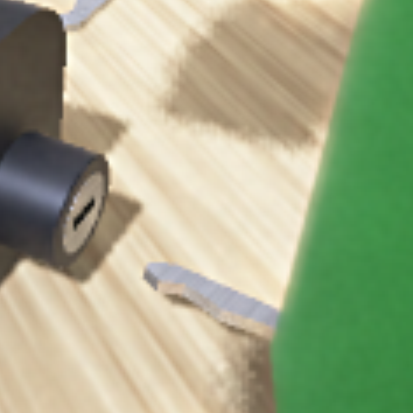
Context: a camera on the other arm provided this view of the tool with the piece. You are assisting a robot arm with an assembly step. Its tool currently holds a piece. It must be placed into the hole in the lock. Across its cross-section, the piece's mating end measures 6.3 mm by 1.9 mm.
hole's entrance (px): [83, 213]
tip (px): [146, 269]
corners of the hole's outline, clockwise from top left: [95, 194], [93, 206], [72, 232], [73, 220]
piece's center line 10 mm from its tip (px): [213, 299]
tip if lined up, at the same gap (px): [151, 239]
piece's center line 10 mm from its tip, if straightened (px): [214, 296]
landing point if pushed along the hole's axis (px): [81, 243]
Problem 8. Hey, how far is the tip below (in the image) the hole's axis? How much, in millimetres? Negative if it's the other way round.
+4.2
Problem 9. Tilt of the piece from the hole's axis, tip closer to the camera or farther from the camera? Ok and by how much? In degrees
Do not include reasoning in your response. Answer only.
1.4 degrees farther
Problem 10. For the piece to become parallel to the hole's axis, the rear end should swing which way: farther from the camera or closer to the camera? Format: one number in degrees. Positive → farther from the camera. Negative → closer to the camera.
+1.4
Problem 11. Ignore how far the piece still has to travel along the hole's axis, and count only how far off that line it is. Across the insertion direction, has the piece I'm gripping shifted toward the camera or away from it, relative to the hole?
It has shifted away from the camera.
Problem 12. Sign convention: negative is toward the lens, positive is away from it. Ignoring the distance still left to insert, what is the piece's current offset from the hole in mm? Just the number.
4.0
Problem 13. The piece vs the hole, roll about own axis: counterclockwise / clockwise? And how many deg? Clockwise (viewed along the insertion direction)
Unclear from this view: somewhere between 40.0 degrees clockwise and 3.0 degrees clockwise. I'd look again from closer, or from another side.
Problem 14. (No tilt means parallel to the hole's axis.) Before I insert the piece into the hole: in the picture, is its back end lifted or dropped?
Dropped
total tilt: 2.7 degrees
